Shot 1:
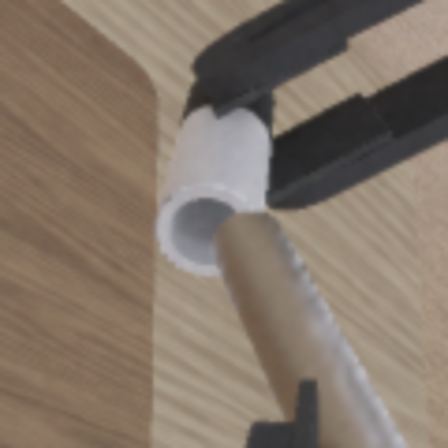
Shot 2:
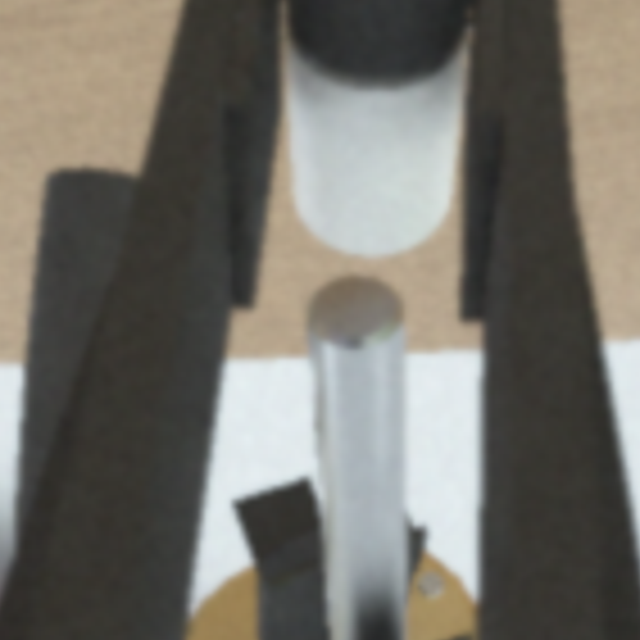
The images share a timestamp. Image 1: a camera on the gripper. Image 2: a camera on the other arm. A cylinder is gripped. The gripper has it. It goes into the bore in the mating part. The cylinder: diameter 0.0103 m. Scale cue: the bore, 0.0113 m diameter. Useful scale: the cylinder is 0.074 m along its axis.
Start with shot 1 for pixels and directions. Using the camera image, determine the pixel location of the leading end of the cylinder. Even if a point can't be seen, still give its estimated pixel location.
[247, 242]

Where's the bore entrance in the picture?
[207, 232]

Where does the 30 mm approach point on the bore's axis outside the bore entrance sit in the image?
[187, 347]

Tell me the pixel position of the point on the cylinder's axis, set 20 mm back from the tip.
[281, 309]

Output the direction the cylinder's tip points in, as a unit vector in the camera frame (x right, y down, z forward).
[-0.28, -0.55, 0.79]

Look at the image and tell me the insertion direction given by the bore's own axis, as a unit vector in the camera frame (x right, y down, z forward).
[-0.01, -0.63, 0.78]

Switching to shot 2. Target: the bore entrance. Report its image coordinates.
[372, 188]

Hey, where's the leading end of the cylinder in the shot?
[354, 306]

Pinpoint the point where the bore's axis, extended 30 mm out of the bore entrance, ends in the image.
[368, 317]

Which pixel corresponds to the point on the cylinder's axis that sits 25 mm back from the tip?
[361, 450]

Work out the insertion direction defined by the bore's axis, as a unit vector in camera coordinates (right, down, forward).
[-0.02, -0.60, -0.80]

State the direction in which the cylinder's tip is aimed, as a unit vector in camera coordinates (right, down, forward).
[-0.05, -0.80, -0.60]

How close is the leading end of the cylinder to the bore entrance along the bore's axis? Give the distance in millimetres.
10.8 mm

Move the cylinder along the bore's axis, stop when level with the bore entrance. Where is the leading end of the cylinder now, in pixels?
[355, 257]

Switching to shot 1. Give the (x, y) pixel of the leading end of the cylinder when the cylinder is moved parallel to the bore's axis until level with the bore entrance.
[251, 205]

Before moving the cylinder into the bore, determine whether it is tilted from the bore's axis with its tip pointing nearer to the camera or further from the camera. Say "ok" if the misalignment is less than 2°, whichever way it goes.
Further

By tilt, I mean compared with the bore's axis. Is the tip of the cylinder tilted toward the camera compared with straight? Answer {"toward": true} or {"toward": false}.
{"toward": false}

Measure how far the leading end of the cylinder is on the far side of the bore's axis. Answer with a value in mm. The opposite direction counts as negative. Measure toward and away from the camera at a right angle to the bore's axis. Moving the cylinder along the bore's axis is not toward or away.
-5.5

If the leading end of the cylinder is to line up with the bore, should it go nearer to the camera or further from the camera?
Further

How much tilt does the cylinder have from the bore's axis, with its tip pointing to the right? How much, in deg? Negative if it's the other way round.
-15

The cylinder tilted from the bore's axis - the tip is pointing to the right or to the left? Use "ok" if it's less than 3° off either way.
Left

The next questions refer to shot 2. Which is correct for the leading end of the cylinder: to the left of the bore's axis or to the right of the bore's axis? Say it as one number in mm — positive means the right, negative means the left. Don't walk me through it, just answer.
-1.5

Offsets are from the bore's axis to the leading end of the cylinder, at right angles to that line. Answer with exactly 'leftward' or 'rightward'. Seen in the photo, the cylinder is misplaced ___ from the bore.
leftward
